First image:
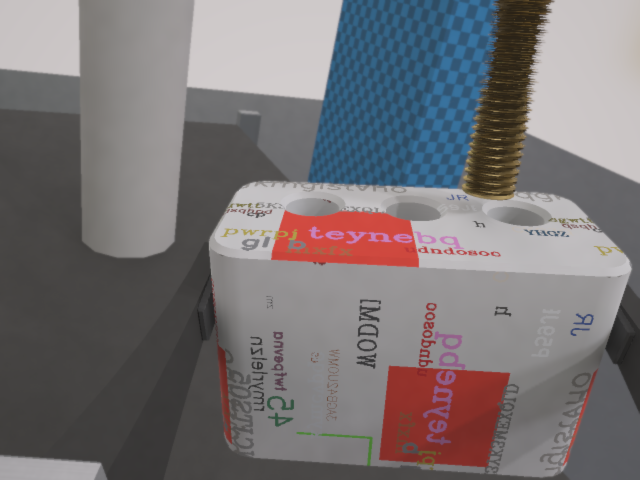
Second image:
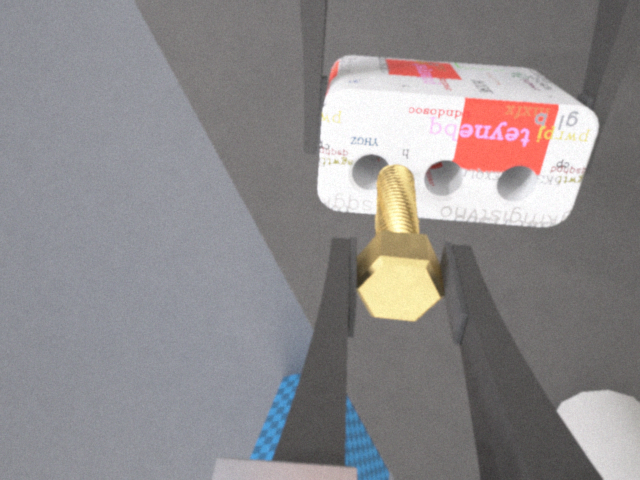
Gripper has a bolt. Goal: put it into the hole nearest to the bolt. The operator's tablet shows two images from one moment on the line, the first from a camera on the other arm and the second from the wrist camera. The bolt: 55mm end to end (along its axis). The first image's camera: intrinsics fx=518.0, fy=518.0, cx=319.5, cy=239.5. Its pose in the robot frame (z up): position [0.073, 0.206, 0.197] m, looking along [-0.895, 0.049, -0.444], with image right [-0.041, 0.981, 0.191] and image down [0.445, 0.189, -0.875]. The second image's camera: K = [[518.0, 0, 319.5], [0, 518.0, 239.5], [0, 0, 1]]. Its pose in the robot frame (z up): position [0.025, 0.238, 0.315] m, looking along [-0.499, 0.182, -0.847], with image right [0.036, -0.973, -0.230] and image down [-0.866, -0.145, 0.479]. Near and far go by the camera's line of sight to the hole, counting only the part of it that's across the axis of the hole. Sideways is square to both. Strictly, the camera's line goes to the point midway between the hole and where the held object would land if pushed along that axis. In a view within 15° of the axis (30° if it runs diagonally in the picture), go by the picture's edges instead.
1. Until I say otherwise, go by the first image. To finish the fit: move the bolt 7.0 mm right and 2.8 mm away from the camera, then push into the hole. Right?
No. Tilt the bolt's rear end 6° toward the camera, pivoting on its tip. Then make that move, and slide it straight in.
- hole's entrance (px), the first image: [516, 212]
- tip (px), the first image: [487, 193]
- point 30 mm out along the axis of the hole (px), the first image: [544, 78]
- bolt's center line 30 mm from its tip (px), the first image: [513, 53]
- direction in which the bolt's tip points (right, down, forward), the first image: [-0.06, 0.93, 0.36]
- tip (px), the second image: [395, 179]
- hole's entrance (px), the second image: [371, 174]
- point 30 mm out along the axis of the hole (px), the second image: [373, 216]
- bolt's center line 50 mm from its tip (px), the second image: [398, 280]
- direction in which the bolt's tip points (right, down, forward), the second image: [0.10, -0.58, 0.81]
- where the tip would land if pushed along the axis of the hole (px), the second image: [394, 174]
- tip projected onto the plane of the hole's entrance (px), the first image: [484, 211]
